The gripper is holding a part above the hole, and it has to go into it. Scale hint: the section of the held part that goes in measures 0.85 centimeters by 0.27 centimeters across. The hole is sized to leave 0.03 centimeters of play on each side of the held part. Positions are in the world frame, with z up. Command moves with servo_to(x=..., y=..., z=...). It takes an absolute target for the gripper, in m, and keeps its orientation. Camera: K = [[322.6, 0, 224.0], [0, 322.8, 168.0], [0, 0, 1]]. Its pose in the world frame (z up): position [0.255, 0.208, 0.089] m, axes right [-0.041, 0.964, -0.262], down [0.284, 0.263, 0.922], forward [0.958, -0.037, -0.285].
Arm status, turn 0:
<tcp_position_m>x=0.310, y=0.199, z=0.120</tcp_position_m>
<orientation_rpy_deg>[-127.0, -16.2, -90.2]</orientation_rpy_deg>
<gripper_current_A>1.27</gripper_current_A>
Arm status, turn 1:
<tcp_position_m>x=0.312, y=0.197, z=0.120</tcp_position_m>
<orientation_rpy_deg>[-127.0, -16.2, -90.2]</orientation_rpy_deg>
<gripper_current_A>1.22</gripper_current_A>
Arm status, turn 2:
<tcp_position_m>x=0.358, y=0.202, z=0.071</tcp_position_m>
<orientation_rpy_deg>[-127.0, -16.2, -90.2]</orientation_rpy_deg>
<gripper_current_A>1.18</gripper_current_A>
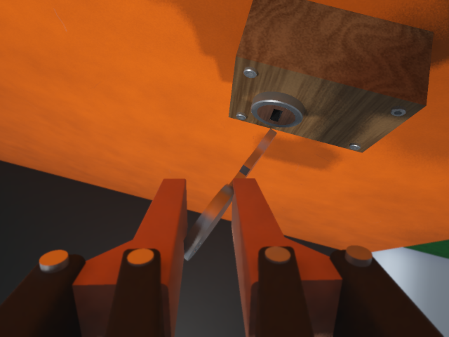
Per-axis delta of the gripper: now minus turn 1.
x=0.046, y=0.005, z=-0.049
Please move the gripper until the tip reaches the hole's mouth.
servo_to(x=0.367, y=0.202, z=0.060)
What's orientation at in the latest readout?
[-127.0, -16.2, -90.2]
